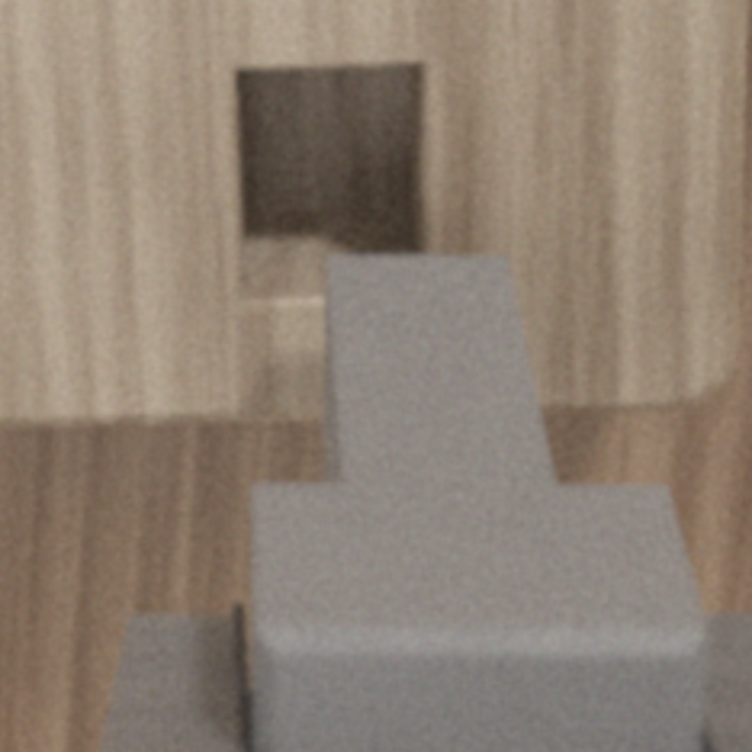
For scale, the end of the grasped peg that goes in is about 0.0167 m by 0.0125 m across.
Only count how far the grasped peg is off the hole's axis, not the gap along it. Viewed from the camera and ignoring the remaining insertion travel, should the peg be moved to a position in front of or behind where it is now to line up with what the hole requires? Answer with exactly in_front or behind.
in_front
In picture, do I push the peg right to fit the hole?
No
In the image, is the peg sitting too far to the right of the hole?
Yes
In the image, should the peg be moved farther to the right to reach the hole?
No
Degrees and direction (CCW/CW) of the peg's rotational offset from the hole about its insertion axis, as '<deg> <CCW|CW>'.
2 CW
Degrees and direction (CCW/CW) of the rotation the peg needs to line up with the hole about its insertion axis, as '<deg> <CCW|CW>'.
2 CCW
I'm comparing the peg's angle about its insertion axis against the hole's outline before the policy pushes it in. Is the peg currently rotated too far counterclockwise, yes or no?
No.
